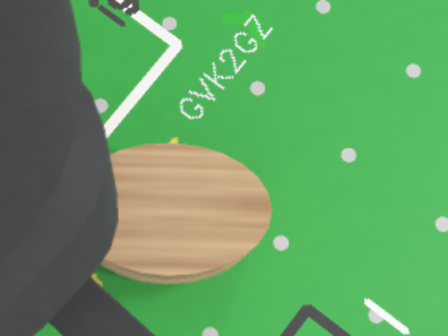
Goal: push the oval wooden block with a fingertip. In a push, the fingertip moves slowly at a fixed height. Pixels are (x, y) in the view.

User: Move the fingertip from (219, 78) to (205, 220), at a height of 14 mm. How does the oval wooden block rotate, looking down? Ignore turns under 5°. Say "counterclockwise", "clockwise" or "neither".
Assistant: clockwise
